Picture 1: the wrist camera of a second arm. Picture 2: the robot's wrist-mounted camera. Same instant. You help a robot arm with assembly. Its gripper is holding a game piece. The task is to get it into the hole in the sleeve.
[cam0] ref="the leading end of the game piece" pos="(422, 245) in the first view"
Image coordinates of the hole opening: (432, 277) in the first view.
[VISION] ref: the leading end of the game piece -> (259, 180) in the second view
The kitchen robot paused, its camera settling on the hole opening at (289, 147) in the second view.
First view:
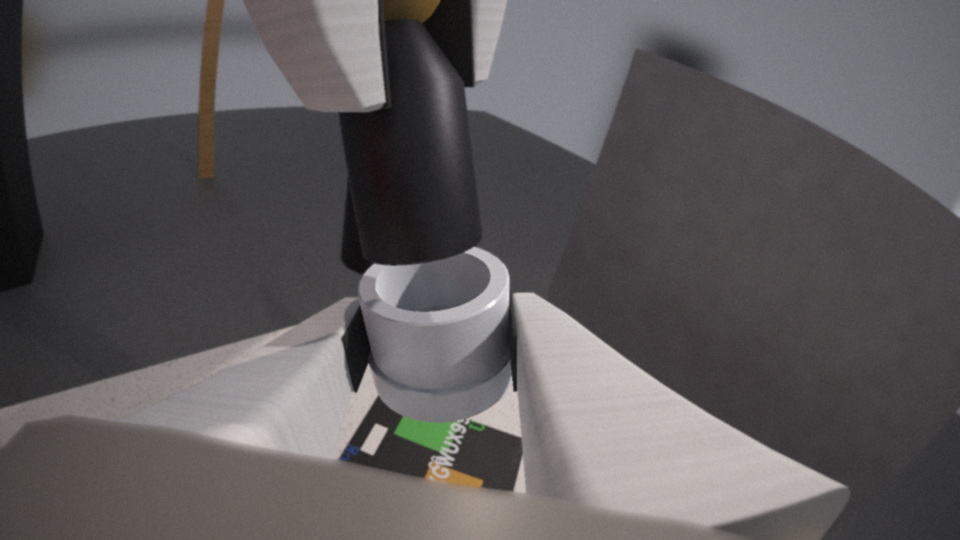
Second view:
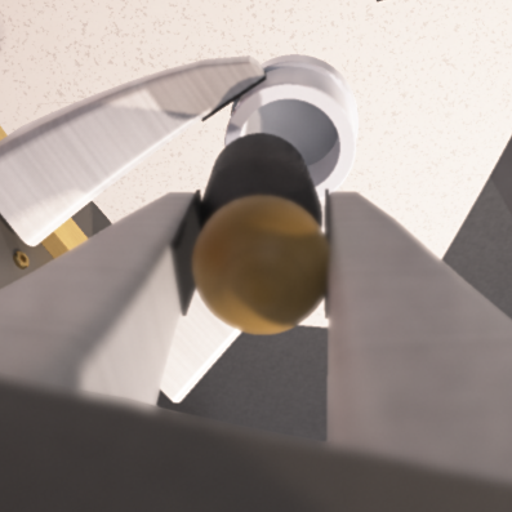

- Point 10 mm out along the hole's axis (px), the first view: (428, 235)
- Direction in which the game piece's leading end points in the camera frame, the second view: [-0.10, -0.23, 0.97]
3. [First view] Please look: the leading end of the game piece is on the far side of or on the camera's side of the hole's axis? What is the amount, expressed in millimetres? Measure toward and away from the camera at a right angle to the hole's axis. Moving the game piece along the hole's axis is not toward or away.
Camera's side, 7.3 mm
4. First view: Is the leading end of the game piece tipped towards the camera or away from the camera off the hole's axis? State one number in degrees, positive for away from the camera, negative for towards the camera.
-12
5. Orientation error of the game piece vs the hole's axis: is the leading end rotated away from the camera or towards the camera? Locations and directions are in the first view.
Towards
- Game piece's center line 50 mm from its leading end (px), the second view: (262, 264)
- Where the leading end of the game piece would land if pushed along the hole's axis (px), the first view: (428, 296)
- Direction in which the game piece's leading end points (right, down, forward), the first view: [0.11, 0.93, 0.34]
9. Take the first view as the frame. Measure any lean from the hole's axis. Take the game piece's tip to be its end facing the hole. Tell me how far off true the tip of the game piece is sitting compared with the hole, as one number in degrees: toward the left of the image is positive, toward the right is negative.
-3°
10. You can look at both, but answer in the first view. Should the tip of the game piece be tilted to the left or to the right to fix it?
The tip should be tilted to the left.
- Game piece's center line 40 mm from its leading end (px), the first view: (393, 33)
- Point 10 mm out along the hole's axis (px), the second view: (287, 162)
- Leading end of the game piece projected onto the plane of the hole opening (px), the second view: (265, 161)
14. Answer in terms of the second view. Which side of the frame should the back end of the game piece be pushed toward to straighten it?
Left
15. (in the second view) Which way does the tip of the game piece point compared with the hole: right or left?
Left
